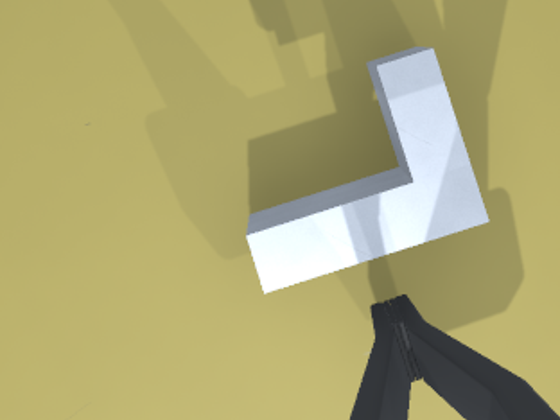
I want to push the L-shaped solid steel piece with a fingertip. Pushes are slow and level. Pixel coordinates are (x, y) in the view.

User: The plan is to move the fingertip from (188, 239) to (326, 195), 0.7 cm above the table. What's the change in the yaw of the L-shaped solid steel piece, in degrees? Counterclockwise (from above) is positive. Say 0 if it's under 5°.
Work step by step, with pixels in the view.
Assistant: In the view, it goes mostly right.
The center of mass is at (380, 181). Projected to the push's height, it's at (377, 177).
The push's line passes through the center of mass.
Pushing right, through the center of mass, slides it with almost no turn.
Answer: 0
